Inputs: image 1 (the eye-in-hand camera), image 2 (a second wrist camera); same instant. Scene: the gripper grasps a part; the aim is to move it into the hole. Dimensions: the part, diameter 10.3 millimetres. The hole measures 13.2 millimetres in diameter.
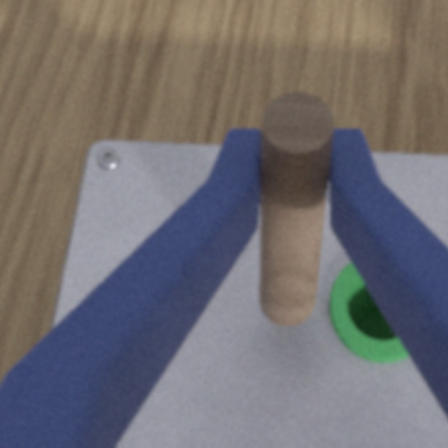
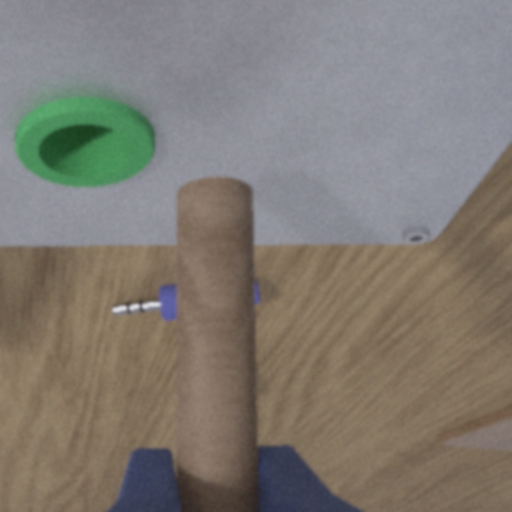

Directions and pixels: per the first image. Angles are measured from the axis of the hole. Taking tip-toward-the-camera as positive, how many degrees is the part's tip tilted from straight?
5.6 degrees
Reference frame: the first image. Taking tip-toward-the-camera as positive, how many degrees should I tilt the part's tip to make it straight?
-5.6 degrees
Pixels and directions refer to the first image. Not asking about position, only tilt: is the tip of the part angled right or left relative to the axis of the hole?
left
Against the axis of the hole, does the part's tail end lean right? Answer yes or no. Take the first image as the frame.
yes
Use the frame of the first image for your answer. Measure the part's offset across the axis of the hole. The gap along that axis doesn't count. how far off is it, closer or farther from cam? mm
closer, 3.3 mm
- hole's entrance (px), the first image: (381, 304)
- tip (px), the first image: (287, 297)
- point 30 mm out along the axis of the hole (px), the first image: (392, 238)
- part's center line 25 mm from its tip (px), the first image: (291, 227)
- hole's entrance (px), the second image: (85, 152)
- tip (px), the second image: (214, 193)
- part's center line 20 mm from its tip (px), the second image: (215, 335)
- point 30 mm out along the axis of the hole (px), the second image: (87, 352)
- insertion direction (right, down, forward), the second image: [-0.02, -0.95, 0.32]
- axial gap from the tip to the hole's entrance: 0.0083 m
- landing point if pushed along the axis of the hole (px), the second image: (211, 141)
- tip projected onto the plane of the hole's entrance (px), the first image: (288, 314)
